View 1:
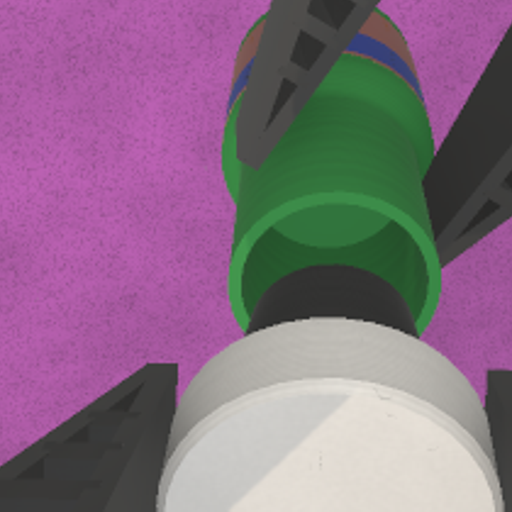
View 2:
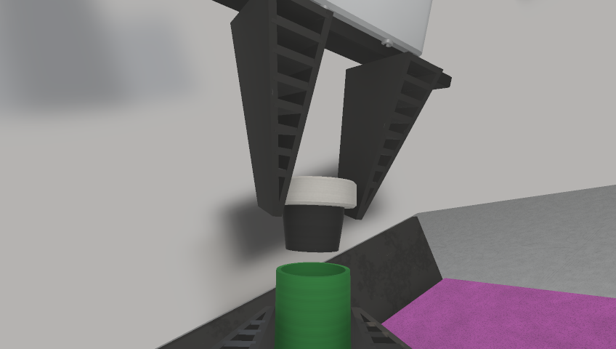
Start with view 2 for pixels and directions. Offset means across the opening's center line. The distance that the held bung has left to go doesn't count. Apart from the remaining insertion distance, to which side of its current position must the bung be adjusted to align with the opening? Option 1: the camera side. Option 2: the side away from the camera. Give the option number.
1
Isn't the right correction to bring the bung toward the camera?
Yes
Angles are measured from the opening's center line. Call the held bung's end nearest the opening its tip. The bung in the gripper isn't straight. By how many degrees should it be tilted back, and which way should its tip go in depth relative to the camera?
2°, tip away from the camera
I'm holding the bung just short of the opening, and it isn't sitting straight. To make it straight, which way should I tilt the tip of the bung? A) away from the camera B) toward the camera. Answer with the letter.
A
